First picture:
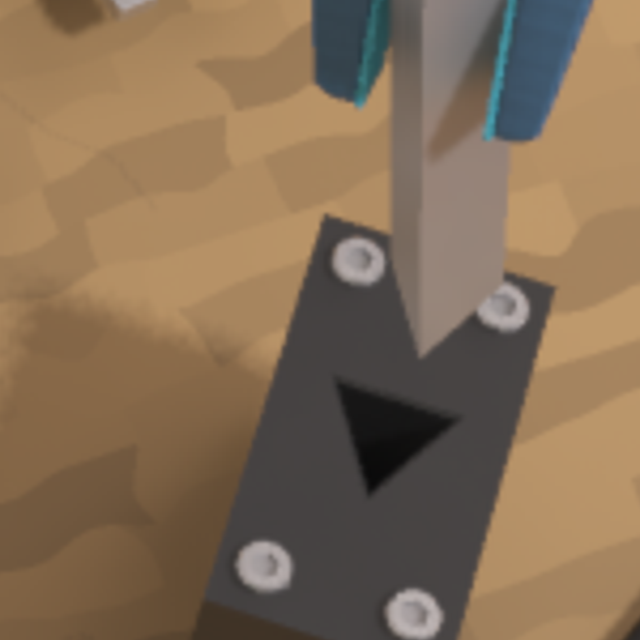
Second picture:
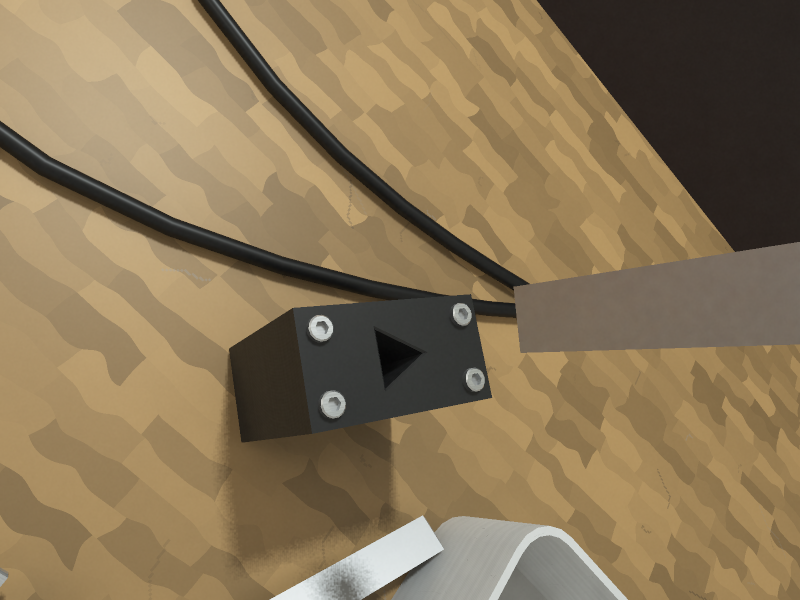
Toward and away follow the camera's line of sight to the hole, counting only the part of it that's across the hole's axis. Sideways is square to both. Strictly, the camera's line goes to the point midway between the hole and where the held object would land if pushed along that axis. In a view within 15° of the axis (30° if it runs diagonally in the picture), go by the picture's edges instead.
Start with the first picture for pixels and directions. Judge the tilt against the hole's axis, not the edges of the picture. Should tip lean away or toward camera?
toward

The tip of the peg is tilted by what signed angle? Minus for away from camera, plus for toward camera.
-4°

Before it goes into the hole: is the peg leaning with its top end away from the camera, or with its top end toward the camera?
toward

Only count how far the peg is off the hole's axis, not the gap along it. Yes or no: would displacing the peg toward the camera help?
No

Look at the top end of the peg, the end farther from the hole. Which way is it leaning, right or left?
Left

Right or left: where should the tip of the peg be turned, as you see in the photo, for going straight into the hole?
left

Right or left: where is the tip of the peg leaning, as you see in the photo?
right
